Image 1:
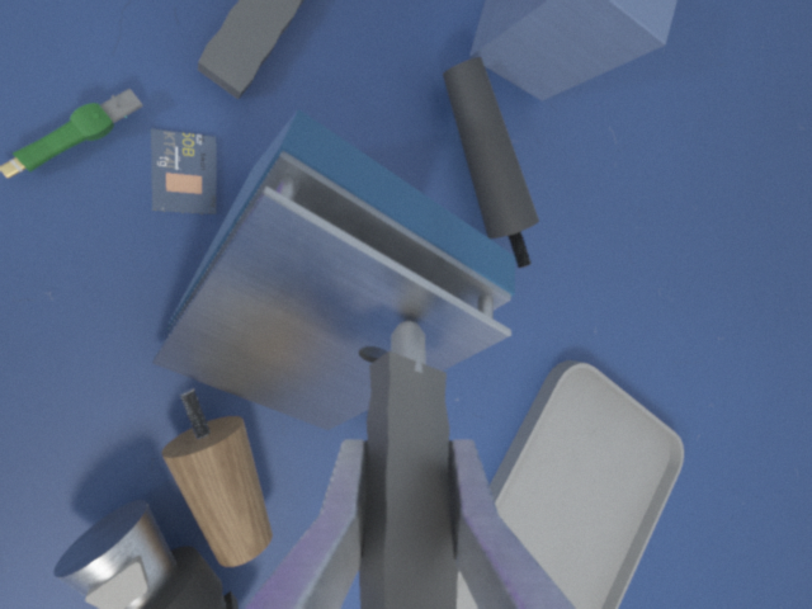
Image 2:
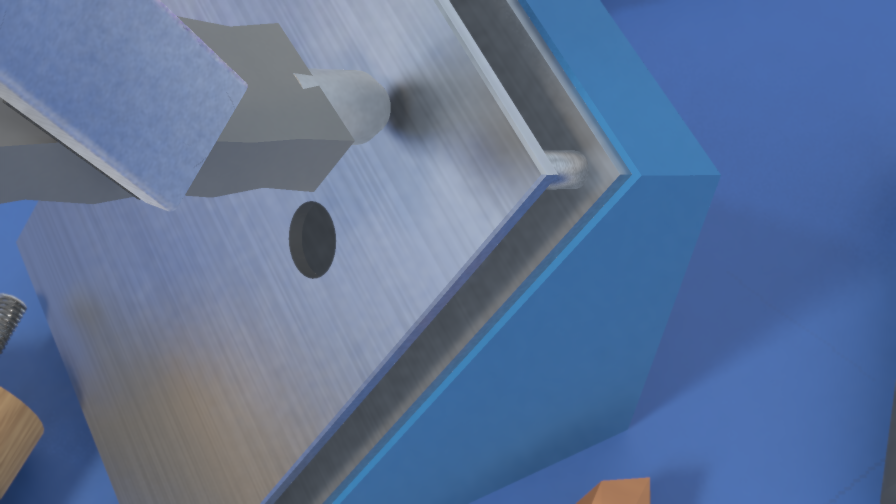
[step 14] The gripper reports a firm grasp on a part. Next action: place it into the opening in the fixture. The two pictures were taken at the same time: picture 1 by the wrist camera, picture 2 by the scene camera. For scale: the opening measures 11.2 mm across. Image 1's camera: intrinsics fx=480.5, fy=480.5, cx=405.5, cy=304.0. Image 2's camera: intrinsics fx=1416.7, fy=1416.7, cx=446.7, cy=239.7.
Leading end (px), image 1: (408, 328)
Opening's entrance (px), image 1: (374, 355)
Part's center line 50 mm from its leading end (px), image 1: (408, 503)
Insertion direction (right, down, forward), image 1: [0.12, -0.79, 0.60]
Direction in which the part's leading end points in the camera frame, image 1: [0.00, -0.80, 0.60]
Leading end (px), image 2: (371, 107)
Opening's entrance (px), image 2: (311, 239)
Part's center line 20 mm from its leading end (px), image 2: (260, 106)
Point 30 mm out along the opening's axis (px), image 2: (127, 247)
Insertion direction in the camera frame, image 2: [0.73, -0.03, 0.68]
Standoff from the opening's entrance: 2 mm
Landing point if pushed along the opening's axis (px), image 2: (384, 108)
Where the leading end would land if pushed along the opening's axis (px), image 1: (409, 322)
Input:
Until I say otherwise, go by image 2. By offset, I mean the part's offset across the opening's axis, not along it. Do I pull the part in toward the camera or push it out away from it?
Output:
Push it out away from the camera, 16 mm.
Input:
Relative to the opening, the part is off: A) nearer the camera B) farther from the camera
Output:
A
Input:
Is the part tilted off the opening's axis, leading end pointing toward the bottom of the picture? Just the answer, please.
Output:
No
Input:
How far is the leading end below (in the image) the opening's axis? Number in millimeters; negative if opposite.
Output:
-18
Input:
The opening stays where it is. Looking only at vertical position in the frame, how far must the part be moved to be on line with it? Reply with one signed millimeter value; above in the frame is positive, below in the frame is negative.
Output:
-18 mm
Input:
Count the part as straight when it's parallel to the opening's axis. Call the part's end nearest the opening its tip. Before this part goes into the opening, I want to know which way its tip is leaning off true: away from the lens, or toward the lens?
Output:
Away from the lens
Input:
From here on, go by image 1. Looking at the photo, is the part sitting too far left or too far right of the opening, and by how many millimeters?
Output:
Too far right, 9 mm
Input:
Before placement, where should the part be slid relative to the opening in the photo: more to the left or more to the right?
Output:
It should be slid more to the left.
